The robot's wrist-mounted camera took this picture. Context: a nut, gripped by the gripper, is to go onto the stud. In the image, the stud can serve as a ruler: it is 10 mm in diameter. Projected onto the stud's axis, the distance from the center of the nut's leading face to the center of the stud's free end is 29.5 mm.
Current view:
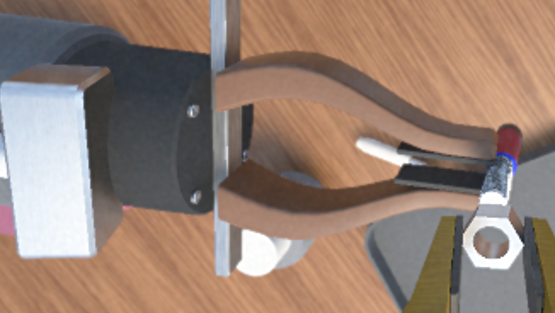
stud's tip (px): (492, 203)
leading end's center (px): (495, 227)
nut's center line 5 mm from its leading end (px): (493, 236)
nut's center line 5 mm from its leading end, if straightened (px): (493, 236)
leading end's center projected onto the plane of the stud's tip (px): (504, 185)
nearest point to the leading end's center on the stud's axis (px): (481, 248)

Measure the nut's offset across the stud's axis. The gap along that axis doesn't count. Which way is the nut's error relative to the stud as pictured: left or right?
Right

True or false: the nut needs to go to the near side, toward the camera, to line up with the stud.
False
